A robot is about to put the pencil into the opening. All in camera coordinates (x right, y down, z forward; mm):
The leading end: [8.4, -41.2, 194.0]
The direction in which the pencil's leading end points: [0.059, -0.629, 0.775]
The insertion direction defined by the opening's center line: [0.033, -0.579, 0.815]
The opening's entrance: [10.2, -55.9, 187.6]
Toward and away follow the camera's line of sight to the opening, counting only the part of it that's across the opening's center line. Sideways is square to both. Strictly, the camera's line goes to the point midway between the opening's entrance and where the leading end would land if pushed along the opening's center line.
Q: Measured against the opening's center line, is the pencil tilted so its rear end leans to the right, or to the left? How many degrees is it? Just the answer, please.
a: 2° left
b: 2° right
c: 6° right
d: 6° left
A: a
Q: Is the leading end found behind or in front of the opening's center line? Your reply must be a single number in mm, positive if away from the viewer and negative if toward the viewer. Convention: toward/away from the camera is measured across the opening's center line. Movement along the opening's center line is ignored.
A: +15.6
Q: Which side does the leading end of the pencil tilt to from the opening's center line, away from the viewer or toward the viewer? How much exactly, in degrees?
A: 4° toward
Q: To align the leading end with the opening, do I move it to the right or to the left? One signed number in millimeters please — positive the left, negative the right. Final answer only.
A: -2.3
